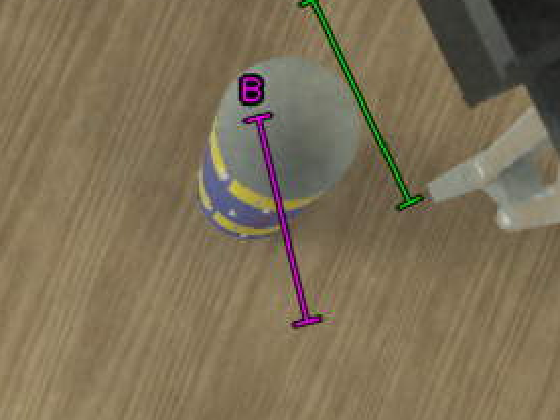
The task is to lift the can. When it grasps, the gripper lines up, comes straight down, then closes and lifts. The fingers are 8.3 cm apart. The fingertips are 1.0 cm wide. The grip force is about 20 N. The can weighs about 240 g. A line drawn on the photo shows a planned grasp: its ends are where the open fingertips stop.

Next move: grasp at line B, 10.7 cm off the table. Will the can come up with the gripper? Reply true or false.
false
